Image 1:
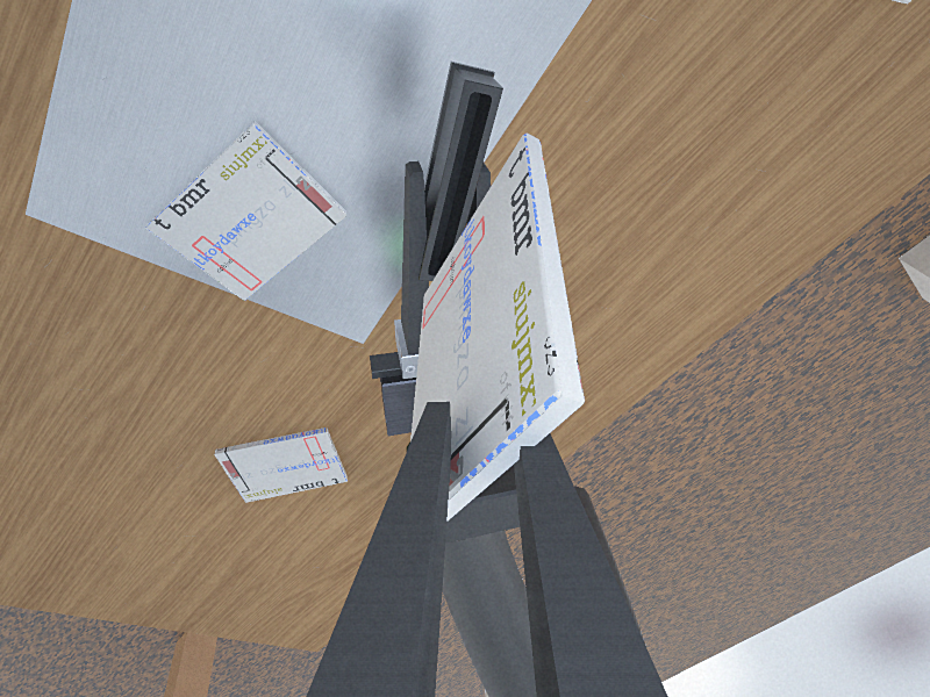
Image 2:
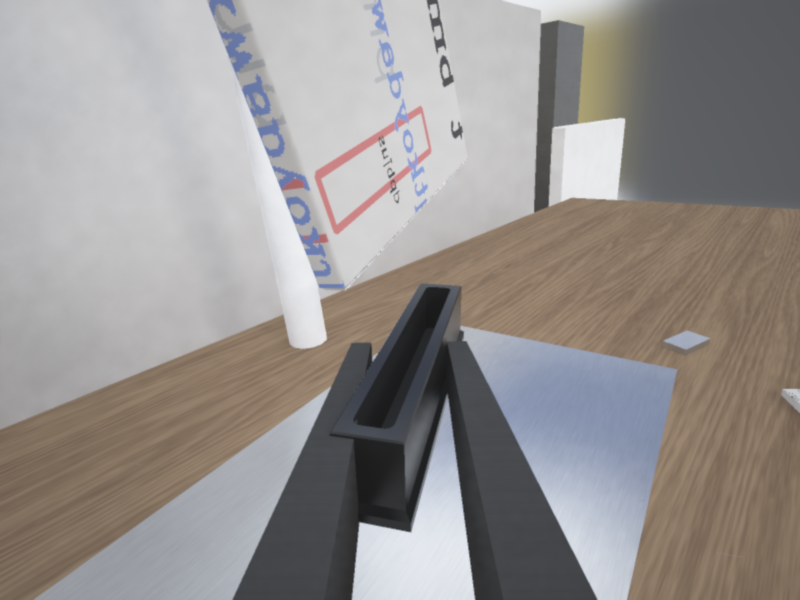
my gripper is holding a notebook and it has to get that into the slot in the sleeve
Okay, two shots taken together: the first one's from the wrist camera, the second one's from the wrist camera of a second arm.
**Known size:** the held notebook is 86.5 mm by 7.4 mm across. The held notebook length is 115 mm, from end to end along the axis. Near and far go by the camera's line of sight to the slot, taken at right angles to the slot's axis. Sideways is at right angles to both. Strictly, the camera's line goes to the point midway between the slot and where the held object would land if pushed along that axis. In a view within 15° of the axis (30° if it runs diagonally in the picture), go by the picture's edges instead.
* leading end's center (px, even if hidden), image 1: [475, 227]
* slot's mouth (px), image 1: [456, 194]
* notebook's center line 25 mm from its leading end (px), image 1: [475, 267]
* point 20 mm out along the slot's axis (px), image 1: [466, 213]
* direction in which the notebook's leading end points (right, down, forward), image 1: [0.01, -0.74, 0.67]
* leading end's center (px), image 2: [411, 211]
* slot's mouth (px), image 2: [414, 337]
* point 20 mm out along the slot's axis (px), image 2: [413, 276]
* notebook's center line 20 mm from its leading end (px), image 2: [393, 140]
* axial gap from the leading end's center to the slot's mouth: 38 mm
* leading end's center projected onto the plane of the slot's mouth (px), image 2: [412, 333]
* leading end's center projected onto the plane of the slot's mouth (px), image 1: [455, 188]
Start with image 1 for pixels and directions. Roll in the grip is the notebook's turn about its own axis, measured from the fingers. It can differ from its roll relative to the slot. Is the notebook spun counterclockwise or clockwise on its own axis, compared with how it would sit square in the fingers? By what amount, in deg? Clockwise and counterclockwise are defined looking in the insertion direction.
clockwise, 29°
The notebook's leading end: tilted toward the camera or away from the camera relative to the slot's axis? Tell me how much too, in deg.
toward, 2°
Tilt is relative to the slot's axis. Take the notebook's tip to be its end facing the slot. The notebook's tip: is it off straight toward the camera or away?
Toward, by 2°.
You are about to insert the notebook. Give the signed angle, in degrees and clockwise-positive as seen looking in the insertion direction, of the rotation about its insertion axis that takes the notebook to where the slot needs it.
-12°
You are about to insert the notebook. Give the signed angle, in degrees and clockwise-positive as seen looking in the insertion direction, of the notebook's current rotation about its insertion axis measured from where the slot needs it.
+12°
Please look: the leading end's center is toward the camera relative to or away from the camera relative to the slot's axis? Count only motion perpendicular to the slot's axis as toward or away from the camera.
toward
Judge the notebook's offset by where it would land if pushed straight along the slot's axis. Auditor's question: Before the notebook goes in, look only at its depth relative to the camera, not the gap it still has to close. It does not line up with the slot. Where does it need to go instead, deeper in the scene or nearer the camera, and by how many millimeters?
Deeper in the scene, 3 mm
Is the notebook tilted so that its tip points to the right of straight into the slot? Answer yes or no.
yes
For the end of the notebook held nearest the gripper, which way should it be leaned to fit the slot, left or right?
right
